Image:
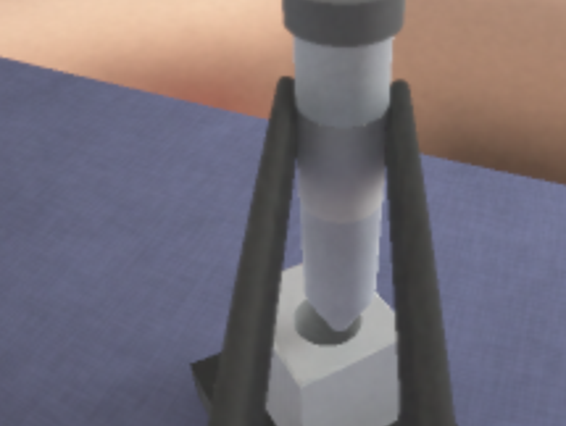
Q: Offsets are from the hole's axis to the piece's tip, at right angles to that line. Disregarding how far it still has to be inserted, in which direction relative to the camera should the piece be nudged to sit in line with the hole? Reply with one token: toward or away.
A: away

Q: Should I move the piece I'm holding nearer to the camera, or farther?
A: I should move it farther.

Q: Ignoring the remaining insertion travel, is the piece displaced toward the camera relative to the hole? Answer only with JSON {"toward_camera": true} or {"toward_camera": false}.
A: {"toward_camera": true}

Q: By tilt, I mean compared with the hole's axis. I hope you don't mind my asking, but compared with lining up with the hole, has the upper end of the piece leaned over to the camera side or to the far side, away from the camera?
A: Camera side

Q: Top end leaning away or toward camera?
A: toward

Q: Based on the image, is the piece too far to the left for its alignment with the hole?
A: No
